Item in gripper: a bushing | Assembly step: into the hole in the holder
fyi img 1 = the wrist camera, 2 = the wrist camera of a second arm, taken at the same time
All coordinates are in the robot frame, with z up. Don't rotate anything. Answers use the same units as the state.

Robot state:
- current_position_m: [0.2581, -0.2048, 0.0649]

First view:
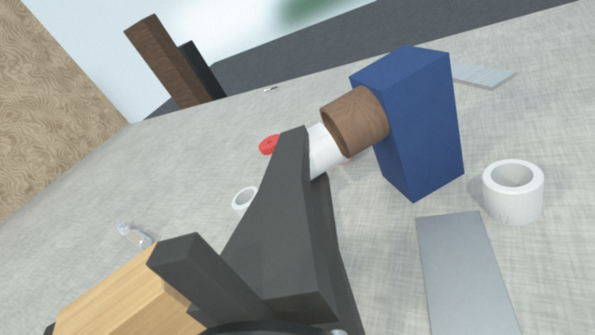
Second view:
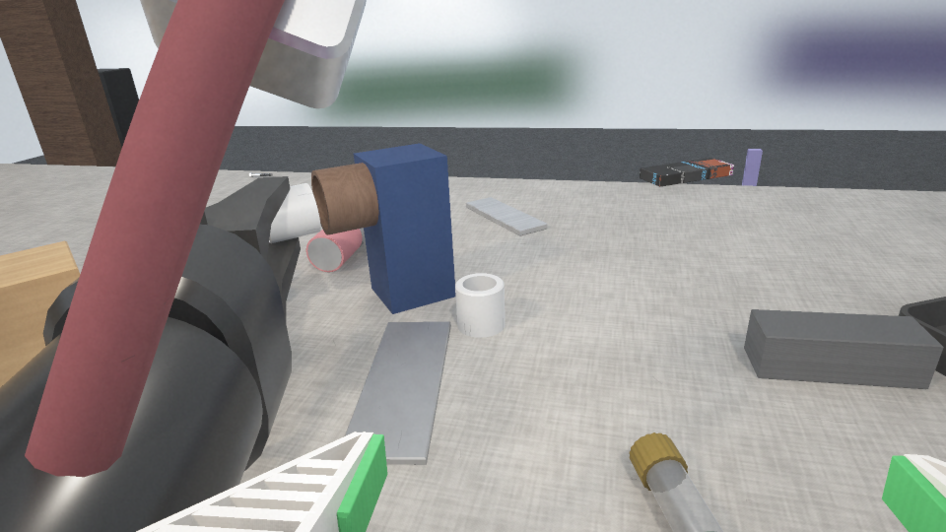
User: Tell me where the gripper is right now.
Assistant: [0.2581, -0.2048, 0.0649]
